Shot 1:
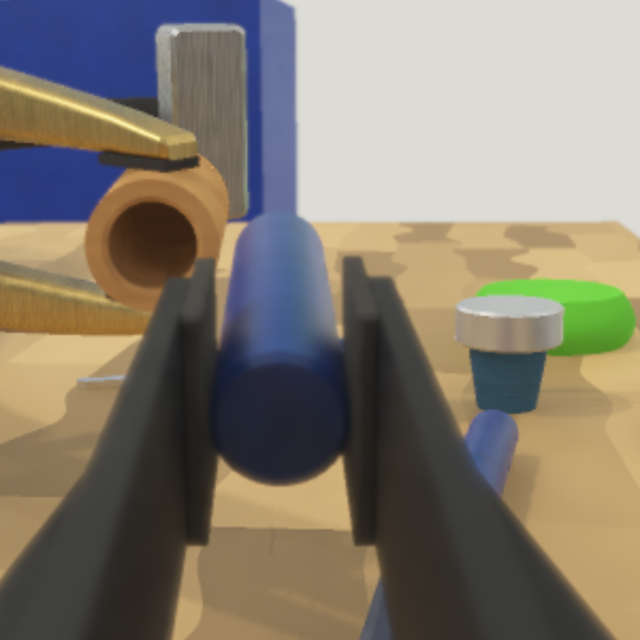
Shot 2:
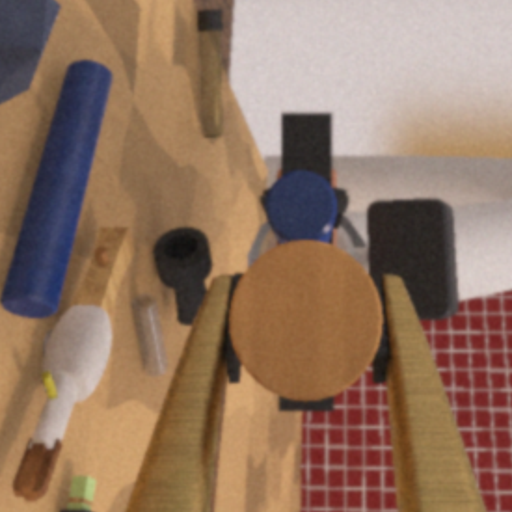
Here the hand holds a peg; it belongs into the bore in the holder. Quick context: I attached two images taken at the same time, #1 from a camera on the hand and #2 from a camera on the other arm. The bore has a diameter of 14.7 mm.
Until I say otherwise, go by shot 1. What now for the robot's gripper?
Move the peg 21 mm to the left and 1 mm toward the top of the picture. Then slide it straight in.
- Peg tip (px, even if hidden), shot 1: (278, 254)
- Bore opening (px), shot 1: (152, 247)
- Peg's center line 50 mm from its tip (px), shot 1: (279, 344)
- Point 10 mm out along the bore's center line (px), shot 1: (145, 260)
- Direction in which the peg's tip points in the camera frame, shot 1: [0.03, -0.30, 0.95]
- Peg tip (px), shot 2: (300, 206)
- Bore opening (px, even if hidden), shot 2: (307, 315)
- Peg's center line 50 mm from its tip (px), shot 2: (303, 228)
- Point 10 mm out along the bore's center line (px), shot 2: (307, 314)
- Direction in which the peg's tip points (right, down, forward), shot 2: [0.00, -0.29, -0.96]
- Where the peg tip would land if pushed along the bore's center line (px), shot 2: (300, 205)
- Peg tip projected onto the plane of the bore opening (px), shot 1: (278, 253)

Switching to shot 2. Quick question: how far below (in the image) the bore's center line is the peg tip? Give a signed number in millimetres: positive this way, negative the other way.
-21

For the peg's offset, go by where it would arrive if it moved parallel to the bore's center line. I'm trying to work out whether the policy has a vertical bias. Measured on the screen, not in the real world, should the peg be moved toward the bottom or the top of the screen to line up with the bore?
Bottom

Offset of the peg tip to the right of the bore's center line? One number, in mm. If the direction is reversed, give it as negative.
-1

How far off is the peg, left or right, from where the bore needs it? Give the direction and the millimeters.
1 mm left

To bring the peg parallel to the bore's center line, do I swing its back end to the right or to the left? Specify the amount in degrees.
0 degrees
